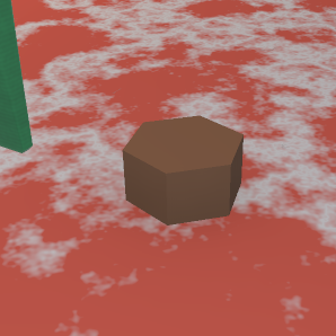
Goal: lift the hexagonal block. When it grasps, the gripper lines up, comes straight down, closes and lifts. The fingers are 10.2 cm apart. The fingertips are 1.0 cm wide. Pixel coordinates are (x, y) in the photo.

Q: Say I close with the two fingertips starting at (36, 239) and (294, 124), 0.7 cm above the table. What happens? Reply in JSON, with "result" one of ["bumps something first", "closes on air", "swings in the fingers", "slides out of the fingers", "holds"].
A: {"result": "holds"}
